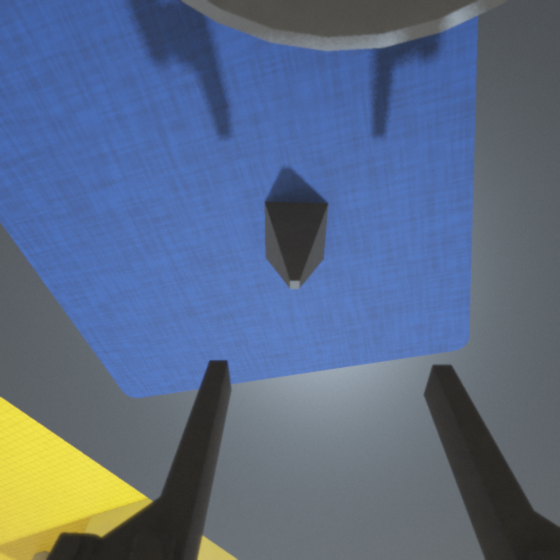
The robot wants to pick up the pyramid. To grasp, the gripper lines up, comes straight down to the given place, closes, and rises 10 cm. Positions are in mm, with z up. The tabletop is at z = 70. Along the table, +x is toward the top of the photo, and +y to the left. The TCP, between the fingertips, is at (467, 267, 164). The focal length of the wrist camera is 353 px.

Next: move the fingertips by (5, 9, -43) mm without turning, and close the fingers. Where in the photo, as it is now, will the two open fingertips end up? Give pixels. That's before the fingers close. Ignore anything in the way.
(223, 285) and (373, 286)

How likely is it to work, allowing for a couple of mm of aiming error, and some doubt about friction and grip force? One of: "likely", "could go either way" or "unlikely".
could go either way

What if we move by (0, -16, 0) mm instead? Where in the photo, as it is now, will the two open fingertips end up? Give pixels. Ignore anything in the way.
(281, 377) and (481, 382)

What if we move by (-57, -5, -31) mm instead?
(260, 410) and (390, 414)
